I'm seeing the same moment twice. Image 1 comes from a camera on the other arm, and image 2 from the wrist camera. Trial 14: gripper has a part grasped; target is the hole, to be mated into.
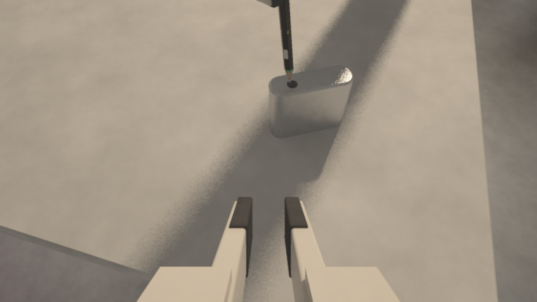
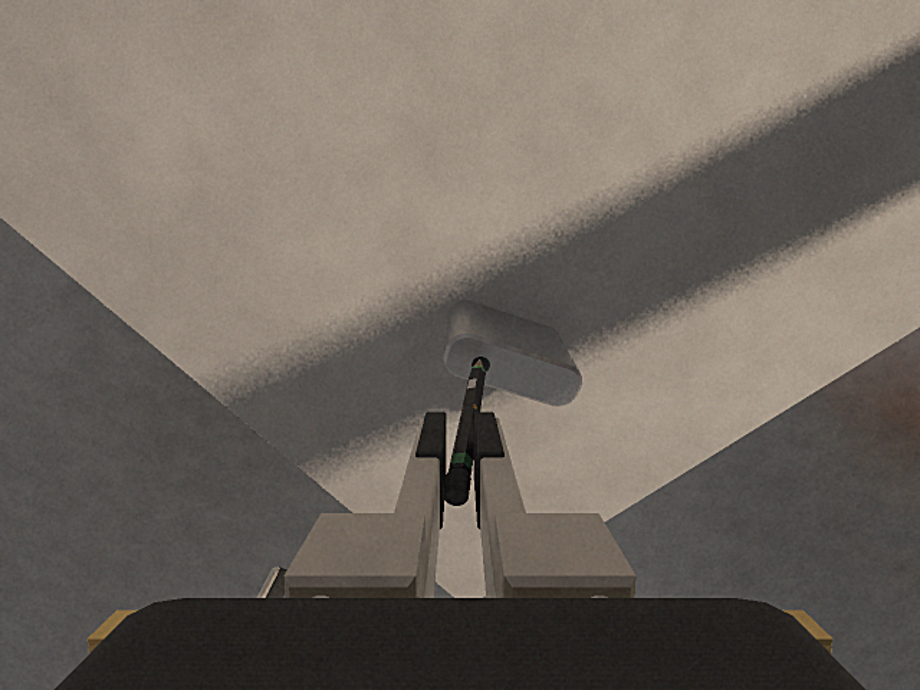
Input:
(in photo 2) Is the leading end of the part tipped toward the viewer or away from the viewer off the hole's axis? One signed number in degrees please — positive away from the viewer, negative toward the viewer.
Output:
1

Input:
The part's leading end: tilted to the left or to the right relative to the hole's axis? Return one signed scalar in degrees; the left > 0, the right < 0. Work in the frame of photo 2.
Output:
-6

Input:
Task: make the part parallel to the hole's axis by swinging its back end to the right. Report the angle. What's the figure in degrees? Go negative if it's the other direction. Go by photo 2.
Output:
6

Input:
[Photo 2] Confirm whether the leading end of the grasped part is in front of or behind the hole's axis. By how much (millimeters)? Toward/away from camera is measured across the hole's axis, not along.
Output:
3 mm in front

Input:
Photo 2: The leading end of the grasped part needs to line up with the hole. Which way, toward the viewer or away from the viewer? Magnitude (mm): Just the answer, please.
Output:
3 mm away
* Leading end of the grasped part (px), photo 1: (289, 82)
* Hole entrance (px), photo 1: (292, 84)
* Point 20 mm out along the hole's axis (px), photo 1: (293, 64)
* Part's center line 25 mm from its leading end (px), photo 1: (287, 57)
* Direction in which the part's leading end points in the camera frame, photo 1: [0.11, 0.51, 0.85]
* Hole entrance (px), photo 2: (480, 365)
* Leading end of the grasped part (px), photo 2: (480, 360)
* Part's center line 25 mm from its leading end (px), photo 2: (475, 383)
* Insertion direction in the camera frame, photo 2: [0.00, -0.37, 0.93]
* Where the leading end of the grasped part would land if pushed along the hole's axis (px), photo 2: (480, 359)
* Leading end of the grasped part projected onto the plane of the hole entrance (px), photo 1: (289, 82)

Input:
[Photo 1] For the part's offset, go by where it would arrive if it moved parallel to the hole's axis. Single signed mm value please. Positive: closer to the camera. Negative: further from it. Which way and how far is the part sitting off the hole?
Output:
-2

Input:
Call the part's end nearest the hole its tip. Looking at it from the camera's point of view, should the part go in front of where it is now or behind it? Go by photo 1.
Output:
front

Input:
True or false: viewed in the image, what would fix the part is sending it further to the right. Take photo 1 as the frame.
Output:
True

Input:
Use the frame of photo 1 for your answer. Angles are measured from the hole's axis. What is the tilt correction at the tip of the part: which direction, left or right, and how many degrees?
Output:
Left, 5°
